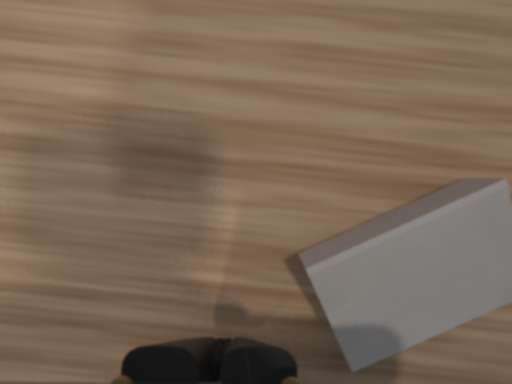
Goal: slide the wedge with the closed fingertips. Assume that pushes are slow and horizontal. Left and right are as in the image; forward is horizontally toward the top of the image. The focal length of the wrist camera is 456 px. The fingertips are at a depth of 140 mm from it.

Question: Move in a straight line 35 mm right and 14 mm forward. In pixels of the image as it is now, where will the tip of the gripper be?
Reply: (338, 301)

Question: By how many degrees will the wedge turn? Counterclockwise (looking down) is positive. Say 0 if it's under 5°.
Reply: 0

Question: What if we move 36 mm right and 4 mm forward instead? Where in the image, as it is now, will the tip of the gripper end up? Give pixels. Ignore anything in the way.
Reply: (342, 334)
